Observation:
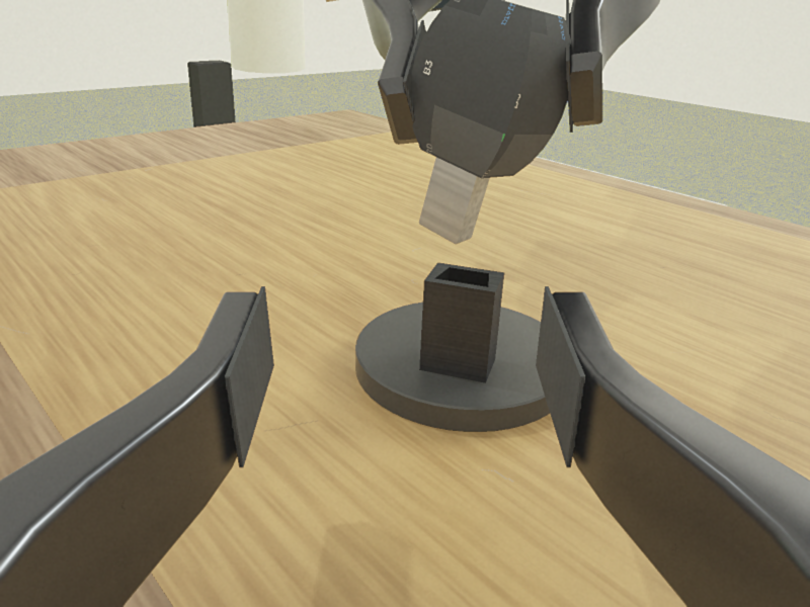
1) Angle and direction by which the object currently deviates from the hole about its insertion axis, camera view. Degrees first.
26° clockwise
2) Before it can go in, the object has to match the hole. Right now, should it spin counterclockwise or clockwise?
counterclockwise
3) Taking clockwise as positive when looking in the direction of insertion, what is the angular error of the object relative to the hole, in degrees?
26°
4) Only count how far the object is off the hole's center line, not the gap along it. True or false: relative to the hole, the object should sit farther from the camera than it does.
False
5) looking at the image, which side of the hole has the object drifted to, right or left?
left
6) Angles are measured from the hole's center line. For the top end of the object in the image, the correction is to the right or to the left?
left
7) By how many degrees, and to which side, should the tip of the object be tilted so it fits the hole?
12° to the right
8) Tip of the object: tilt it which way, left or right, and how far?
12° to the right
